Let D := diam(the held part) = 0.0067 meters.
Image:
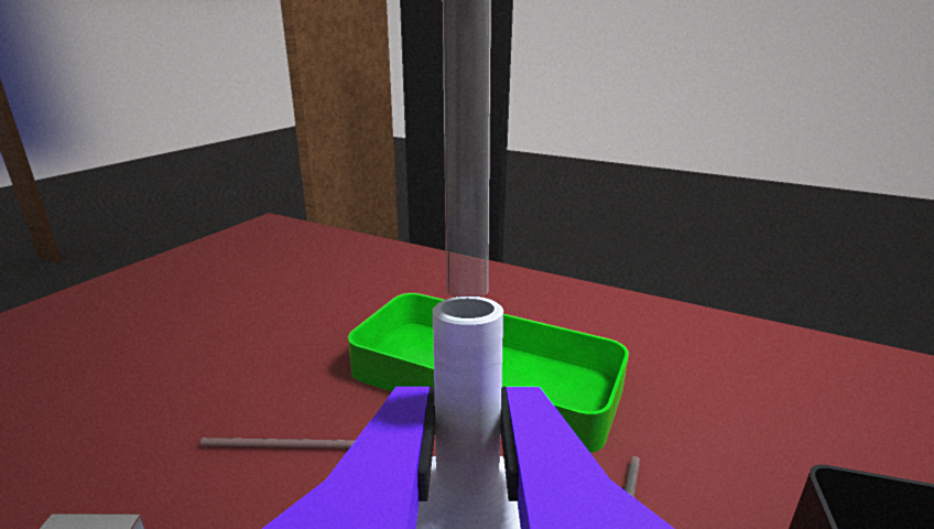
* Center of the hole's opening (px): (467, 308)
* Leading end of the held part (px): (467, 291)
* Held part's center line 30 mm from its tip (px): (466, 92)
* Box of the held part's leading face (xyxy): [446, 285, 488, 297]
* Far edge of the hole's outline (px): (467, 298)
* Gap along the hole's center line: 2.2 mm
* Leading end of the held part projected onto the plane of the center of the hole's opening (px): (467, 304)
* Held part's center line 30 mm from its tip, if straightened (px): (467, 92)

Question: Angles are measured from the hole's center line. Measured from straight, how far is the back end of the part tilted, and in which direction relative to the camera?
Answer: 3°, away from the camera

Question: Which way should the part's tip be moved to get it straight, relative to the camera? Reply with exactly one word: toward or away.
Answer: away

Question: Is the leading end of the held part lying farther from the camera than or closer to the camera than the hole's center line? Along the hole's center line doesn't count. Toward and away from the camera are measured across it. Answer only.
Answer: Farther
